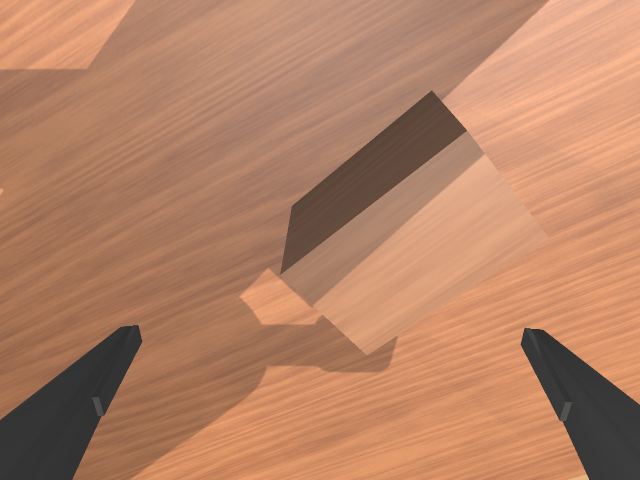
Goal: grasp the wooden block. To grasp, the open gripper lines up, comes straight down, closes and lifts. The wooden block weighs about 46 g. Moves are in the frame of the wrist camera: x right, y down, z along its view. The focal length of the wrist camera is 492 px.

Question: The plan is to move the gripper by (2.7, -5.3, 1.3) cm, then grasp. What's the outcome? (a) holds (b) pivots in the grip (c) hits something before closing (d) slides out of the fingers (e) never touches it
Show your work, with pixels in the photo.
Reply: Open fingertips: (262, 120) and (605, 120)
Their height above the table: 1.5 cm
Way in: clear.
The fingers overlap it by 2.6 cm from their tips.
They meet a corner or a slope.
That's too steep for friction to hold.
Answer: d
